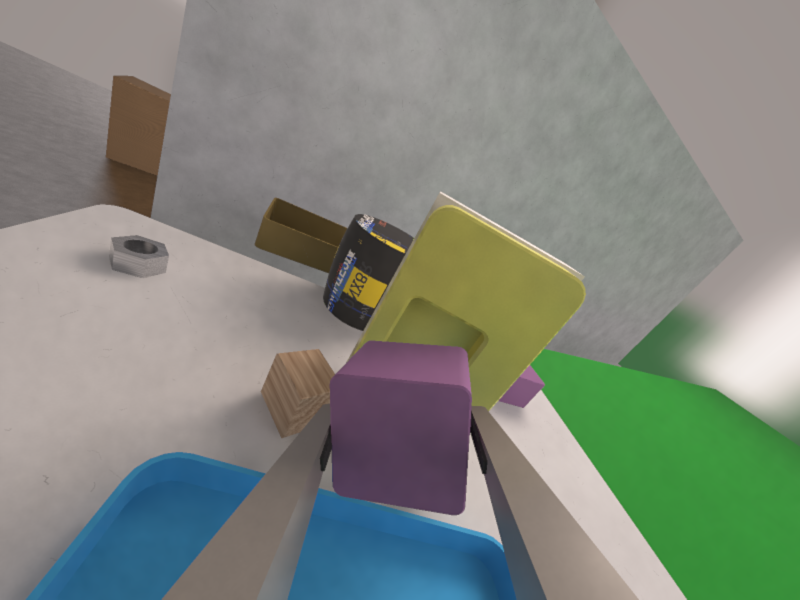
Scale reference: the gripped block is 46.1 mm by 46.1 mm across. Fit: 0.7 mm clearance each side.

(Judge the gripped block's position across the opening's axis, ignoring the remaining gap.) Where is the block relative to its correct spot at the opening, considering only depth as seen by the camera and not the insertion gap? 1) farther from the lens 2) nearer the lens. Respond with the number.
2

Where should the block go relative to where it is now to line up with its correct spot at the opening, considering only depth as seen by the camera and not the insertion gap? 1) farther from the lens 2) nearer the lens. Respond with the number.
1

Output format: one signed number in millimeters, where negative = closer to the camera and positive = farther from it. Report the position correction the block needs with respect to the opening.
1.1

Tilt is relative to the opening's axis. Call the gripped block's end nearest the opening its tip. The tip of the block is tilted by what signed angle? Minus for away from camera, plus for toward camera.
-11°

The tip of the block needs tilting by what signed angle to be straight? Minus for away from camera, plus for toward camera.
+11°

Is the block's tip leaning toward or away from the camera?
It's leaning away from the camera.

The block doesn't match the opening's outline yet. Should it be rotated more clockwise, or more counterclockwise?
It should be rotated more clockwise.

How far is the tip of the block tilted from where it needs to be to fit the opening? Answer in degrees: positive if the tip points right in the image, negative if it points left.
+3°

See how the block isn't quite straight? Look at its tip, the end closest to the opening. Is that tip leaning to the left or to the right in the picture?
Right

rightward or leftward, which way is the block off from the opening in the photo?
leftward

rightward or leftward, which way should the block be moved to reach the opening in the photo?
rightward

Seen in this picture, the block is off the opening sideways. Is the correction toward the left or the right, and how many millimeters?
Toward the right, 5.3 mm
